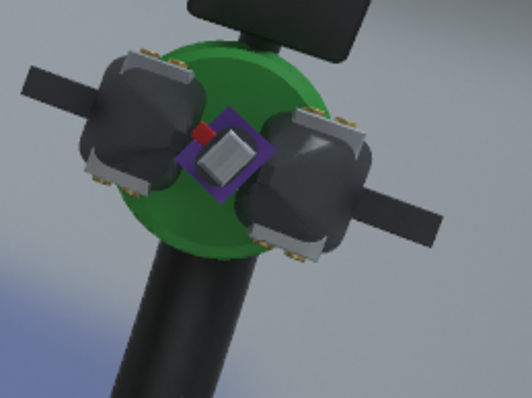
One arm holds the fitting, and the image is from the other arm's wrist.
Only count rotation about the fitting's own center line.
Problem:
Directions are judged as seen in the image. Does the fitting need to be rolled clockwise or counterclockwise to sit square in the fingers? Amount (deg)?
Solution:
Counterclockwise, 24 deg
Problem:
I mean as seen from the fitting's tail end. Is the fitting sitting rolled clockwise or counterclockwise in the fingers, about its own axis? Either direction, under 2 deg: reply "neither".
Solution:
Counterclockwise
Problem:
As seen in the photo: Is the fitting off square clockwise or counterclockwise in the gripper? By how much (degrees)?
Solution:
Clockwise, 24 deg
